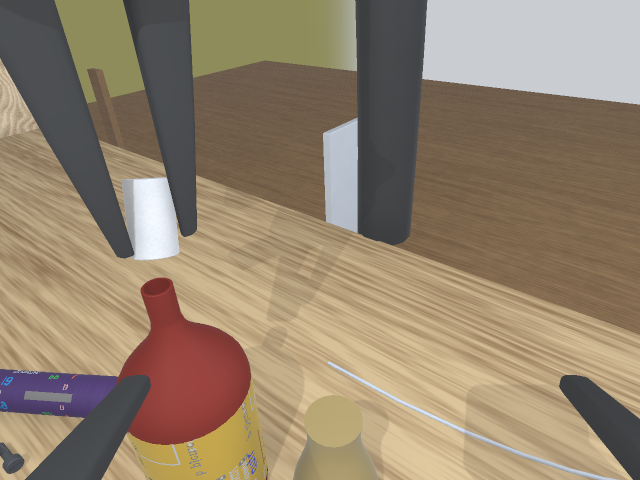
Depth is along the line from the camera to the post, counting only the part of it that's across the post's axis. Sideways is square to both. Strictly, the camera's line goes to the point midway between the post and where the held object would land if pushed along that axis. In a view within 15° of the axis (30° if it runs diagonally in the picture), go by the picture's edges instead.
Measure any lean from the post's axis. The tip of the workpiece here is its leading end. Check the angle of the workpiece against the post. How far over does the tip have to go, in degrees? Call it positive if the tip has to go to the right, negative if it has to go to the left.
+9°
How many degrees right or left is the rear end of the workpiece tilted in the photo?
9° right.
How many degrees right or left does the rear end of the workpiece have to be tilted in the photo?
9° left.
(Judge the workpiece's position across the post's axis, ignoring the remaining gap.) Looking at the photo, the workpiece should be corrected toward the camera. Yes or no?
Yes
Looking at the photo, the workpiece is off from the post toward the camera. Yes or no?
No
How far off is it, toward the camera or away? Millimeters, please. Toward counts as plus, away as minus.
-5.6 mm
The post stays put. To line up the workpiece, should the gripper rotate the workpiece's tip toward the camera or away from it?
Rotate the tip 20° away from the camera.
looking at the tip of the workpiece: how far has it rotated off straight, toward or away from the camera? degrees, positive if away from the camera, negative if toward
-20°
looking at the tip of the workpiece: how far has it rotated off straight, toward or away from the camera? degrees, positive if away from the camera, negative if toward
-20°
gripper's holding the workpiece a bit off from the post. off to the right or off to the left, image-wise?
to the right
